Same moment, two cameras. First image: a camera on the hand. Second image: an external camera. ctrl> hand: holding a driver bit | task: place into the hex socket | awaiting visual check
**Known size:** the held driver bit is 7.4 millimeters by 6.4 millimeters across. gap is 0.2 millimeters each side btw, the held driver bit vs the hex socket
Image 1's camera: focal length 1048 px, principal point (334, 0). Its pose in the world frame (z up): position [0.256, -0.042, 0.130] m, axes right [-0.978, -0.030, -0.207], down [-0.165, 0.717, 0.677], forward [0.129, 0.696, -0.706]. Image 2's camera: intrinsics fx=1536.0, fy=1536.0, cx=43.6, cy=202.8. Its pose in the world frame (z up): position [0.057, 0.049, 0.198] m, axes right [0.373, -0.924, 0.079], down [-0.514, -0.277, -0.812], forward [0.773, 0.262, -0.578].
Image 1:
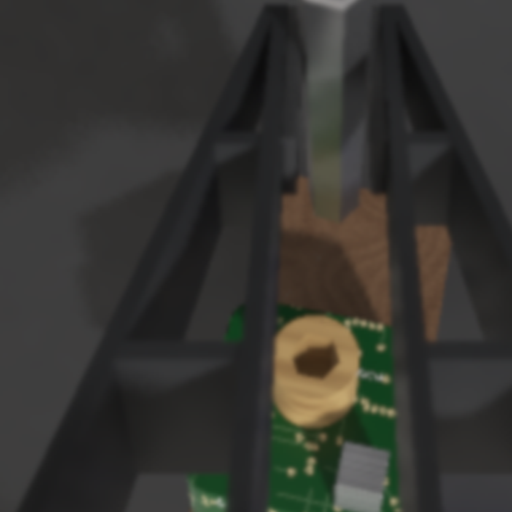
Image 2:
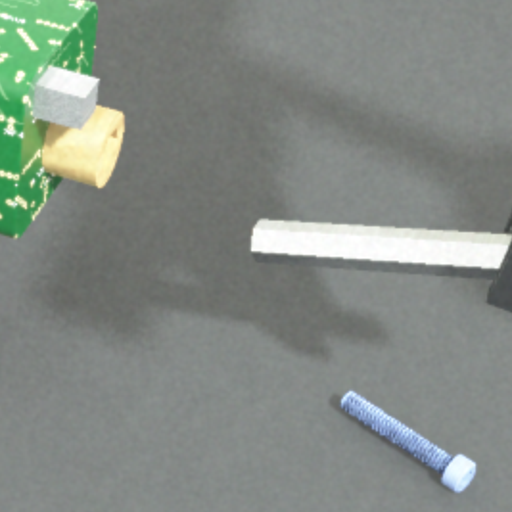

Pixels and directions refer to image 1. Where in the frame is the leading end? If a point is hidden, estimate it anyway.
(334, 199)
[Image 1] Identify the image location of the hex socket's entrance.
(315, 356)
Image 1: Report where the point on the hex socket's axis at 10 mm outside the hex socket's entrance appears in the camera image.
(316, 323)
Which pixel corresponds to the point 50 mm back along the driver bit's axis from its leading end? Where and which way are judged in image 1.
(333, 36)
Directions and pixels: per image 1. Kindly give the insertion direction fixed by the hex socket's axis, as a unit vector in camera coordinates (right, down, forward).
[-0.03, 0.72, 0.70]
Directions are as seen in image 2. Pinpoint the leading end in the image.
(255, 240)
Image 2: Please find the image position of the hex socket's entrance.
(110, 150)
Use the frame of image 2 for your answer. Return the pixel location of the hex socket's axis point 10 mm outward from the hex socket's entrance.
(165, 165)
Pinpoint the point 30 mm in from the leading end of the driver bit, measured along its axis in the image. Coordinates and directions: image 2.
(432, 252)
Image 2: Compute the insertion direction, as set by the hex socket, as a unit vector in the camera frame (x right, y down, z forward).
[-0.92, -0.28, 0.26]
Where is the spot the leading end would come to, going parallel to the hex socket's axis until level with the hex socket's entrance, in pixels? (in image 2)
(104, 196)
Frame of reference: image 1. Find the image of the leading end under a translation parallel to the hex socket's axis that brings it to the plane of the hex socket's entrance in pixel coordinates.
(328, 300)
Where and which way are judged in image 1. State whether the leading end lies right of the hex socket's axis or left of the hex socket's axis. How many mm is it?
right, 1.8 mm
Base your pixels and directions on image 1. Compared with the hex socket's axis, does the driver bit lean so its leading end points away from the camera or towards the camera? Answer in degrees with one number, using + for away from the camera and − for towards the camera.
16
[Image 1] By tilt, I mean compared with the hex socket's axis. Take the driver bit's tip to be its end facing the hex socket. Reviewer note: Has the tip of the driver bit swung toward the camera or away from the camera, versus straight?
The tip has swung 16° away from the camera.
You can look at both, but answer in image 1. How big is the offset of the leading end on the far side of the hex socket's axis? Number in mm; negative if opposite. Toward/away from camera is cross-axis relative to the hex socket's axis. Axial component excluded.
9.6
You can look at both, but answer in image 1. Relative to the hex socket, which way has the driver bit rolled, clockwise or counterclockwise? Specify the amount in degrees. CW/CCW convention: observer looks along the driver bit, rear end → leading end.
clockwise, 5 degrees
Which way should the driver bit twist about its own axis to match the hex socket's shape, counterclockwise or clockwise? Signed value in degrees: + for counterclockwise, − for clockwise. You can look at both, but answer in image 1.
5
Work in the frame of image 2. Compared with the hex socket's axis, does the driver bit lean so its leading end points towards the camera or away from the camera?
away
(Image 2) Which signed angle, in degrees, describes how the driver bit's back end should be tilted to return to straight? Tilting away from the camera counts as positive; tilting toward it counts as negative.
+11°
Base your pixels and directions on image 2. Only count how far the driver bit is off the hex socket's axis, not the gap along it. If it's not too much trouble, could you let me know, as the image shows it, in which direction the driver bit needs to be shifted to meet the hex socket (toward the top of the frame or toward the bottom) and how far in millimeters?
Toward the top of the frame, 8.0 mm
